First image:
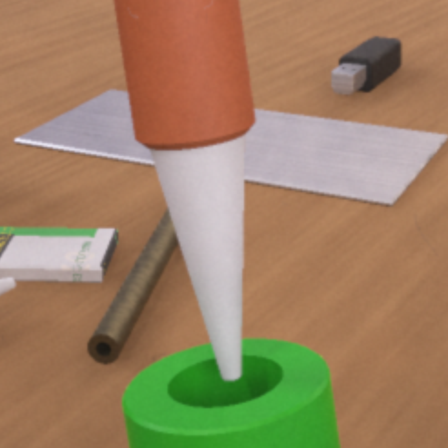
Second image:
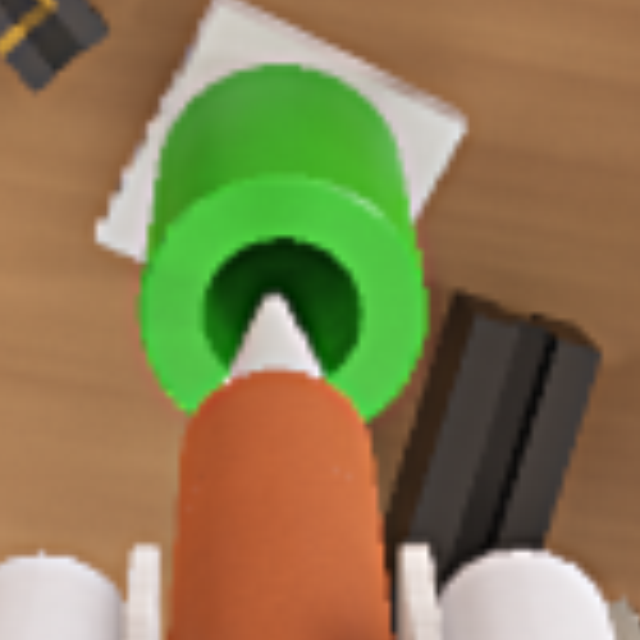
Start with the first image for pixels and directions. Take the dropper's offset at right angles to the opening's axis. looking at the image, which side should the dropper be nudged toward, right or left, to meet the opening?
left
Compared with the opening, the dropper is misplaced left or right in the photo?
Right
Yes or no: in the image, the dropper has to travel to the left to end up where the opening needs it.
Yes
